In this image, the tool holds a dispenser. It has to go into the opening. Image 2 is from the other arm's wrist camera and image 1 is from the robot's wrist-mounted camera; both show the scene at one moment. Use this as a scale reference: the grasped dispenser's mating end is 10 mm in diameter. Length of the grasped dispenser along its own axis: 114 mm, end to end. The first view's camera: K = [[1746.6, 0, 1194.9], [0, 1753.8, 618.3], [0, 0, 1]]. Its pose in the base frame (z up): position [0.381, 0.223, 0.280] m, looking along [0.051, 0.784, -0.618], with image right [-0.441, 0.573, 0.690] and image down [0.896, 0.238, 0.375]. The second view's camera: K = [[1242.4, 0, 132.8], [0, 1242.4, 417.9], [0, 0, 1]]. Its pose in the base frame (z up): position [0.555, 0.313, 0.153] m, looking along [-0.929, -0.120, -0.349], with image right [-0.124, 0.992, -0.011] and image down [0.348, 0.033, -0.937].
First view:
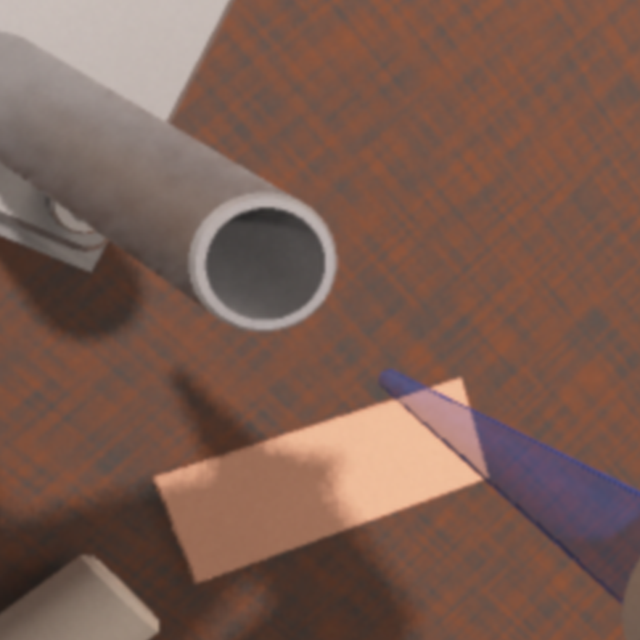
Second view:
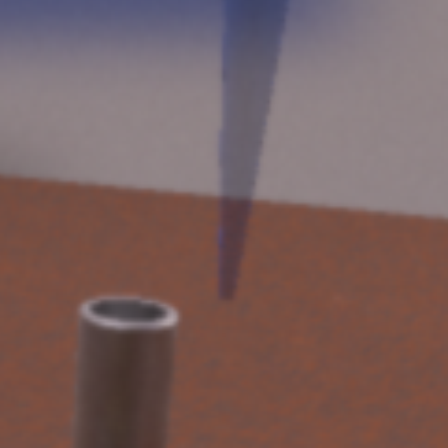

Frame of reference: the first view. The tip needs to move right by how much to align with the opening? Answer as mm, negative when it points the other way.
-5.9
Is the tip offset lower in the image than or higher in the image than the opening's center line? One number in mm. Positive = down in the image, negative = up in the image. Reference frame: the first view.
12.5
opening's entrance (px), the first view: (266, 264)
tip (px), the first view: (388, 379)
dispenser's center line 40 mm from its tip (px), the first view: (614, 532)
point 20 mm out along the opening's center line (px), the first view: (369, 331)
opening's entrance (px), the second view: (129, 310)
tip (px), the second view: (225, 298)
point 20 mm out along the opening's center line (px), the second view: (139, 157)
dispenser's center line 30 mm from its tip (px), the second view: (250, 50)
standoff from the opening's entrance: 4.5 mm
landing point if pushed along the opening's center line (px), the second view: (222, 332)
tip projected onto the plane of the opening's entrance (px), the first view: (366, 364)
